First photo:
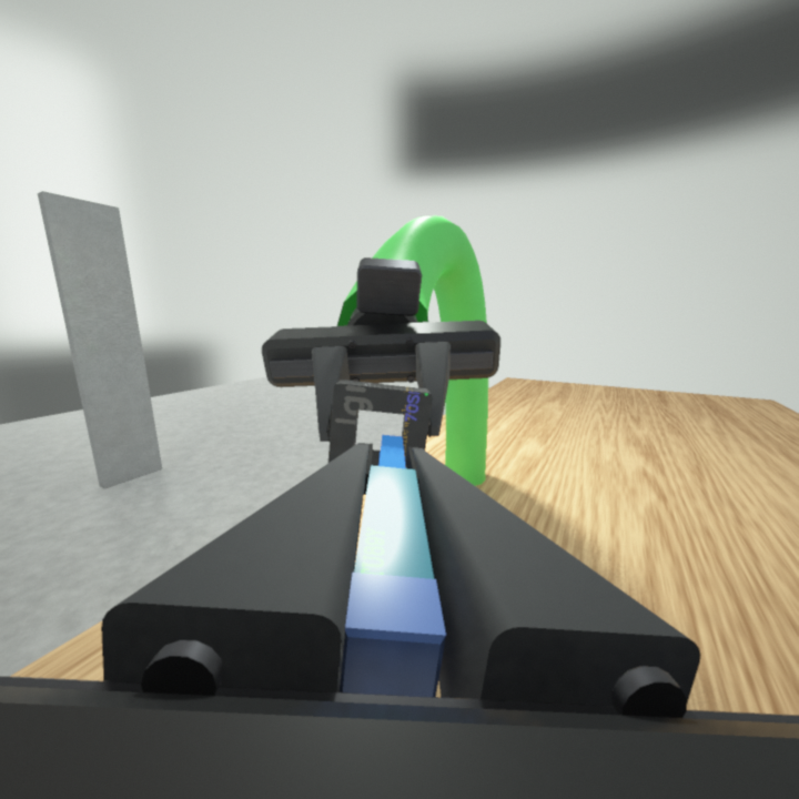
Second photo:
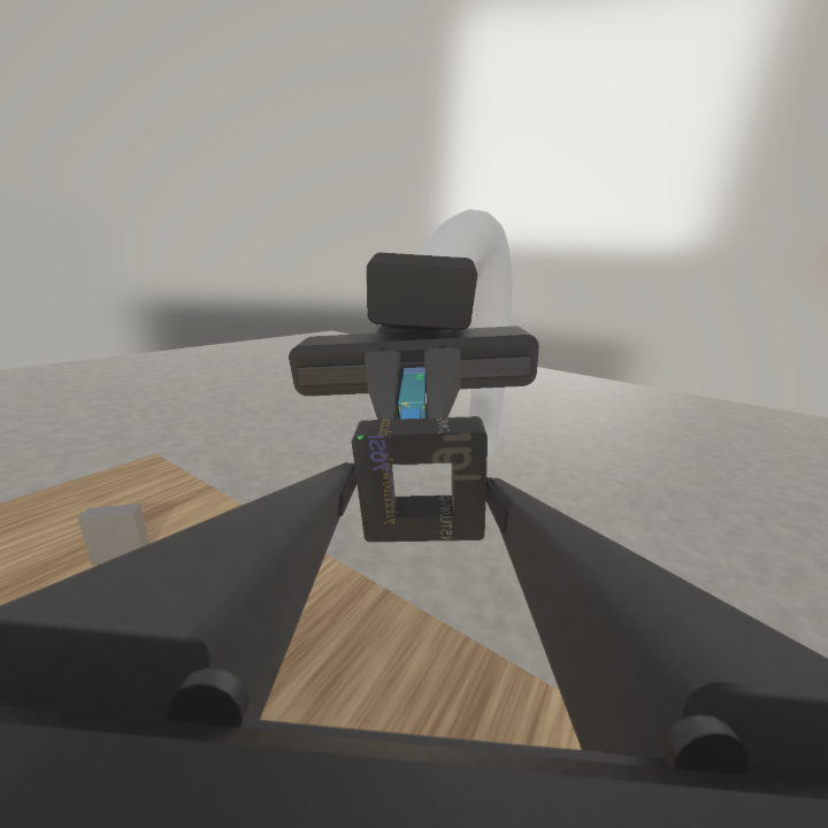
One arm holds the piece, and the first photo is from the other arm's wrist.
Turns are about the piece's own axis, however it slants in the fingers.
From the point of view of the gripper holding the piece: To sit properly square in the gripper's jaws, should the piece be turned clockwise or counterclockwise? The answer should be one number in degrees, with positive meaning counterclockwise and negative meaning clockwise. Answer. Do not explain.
-9
